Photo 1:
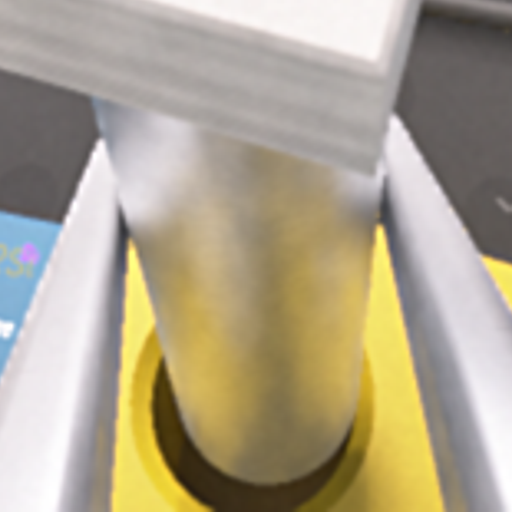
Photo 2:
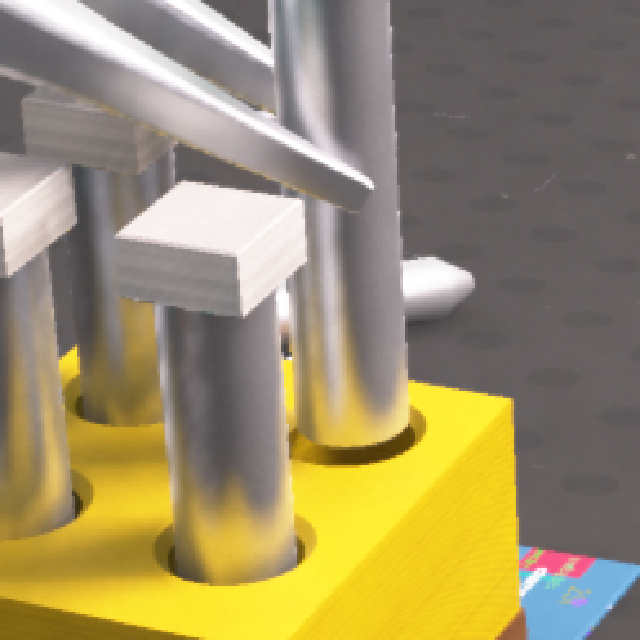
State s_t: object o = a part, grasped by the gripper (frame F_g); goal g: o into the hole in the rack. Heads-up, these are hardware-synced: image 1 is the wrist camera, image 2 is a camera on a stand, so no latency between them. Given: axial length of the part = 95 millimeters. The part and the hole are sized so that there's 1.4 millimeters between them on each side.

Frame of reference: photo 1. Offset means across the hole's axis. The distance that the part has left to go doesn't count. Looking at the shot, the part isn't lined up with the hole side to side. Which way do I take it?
Left
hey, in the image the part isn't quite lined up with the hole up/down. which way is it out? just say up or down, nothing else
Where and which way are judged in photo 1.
up
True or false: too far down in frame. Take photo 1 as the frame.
False
